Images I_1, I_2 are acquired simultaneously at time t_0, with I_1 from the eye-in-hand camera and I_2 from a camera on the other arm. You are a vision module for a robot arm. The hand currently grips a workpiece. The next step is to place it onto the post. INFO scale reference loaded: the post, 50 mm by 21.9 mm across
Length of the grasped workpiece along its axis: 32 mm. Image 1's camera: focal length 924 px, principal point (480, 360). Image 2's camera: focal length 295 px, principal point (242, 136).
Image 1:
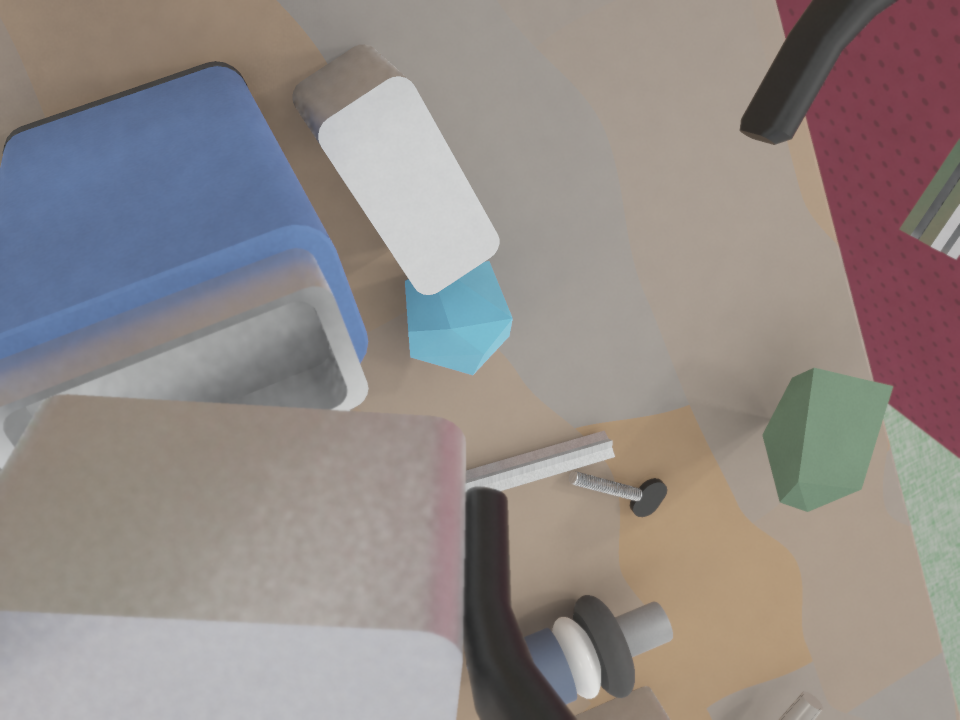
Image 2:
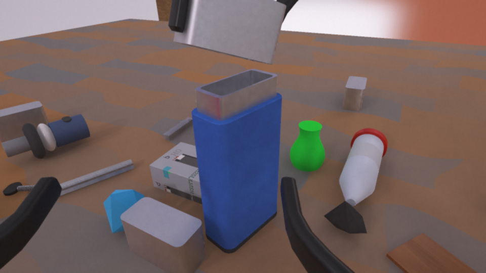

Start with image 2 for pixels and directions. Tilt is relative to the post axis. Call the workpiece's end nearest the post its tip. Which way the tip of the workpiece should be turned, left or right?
It should be turned to the right.

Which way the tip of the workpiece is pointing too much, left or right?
It points too much to the left.

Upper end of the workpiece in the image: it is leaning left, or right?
right

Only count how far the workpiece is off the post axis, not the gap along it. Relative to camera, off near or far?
Near

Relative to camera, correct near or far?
Far

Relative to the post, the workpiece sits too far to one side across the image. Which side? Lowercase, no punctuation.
left

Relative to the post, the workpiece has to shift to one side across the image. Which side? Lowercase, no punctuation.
right

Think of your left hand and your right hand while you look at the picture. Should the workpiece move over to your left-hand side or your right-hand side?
It should move over to the right-hand side.

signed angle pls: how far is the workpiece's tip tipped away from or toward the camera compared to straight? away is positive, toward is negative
-15°

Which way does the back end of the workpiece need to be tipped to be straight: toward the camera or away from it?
The back end needs to be tipped toward the camera.

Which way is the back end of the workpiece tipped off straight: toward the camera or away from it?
The back end is tipped away from the camera.
